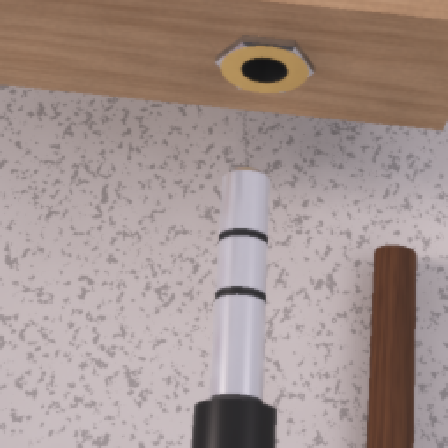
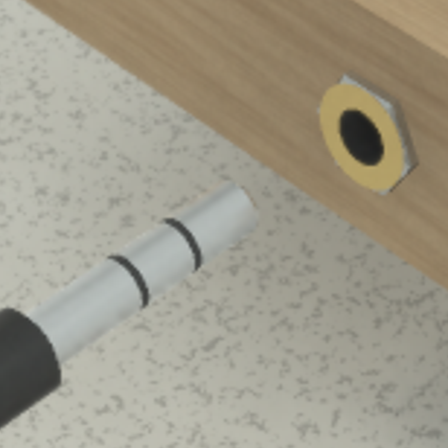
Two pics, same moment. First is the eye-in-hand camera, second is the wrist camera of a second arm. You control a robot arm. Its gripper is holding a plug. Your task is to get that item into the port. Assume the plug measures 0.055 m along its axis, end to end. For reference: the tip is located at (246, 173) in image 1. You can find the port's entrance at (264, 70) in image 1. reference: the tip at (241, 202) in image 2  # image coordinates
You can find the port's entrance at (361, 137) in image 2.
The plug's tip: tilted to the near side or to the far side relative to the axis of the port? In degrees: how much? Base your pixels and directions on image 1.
1° to the near side

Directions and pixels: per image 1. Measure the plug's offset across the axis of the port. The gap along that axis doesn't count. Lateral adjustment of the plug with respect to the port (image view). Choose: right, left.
Right

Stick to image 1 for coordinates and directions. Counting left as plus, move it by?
-1 mm

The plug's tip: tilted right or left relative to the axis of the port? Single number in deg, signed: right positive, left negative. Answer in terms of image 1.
-2

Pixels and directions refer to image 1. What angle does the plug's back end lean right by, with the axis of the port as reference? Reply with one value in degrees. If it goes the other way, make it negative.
+2
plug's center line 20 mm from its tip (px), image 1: (239, 323)
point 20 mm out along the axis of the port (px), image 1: (255, 198)
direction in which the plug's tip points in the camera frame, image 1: [0.06, -0.82, 0.57]
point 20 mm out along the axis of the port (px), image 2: (226, 222)
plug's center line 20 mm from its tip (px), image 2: (102, 298)
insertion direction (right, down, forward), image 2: [0.76, -0.53, 0.38]
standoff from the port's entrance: 16 mm
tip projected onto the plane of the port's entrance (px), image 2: (351, 133)
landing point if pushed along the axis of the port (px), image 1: (254, 70)
